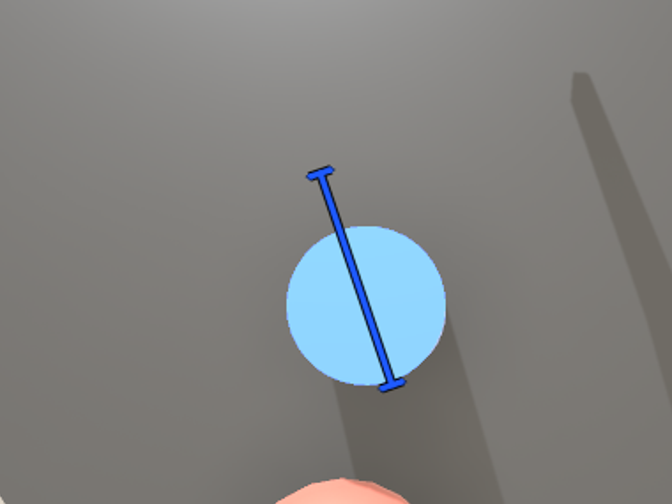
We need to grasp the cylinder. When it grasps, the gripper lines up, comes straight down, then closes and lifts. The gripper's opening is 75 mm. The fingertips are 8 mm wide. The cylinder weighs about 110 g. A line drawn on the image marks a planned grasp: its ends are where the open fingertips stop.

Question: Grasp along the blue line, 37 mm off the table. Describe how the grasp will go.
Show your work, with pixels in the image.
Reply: Open fingertips: (320, 173) and (392, 385)
Way in: clear.
The fingers overlap it by 30 mm from their tips.
Width at the pads: 47 mm
Once gripped, the pads press on it head-on.
Weight: about 110 g
Center of mass: (374, 309), 2 mm horizontally from the middle of where it's gripped
The pads can hold that.
Answer: It's held firmly, and lifts cleanly.
